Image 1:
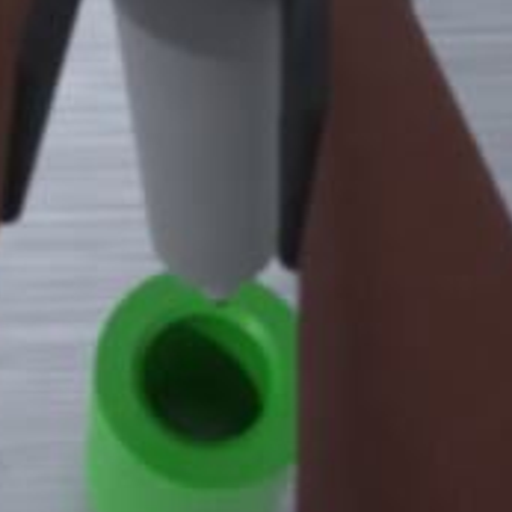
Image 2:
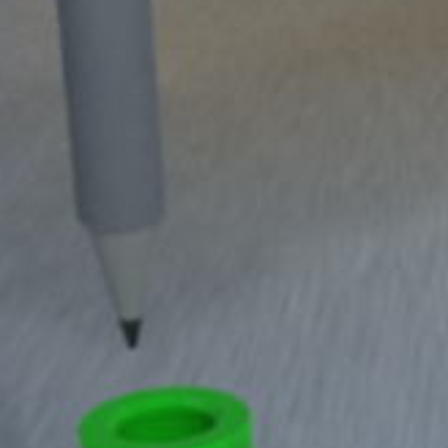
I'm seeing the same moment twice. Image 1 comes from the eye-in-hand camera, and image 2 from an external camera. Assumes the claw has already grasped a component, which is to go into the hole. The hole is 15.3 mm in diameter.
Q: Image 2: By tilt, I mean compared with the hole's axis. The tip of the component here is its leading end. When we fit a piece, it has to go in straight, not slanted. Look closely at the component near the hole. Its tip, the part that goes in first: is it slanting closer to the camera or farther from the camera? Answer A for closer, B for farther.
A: B

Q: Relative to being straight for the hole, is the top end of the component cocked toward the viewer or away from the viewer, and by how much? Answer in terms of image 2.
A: Toward the viewer, 7°

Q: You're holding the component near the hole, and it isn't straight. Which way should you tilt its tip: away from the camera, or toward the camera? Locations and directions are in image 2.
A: toward

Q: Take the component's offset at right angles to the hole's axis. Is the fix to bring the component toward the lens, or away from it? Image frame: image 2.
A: Toward the lens, 2 mm.

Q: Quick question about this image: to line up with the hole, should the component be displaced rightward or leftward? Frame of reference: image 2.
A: It should be displaced rightward.
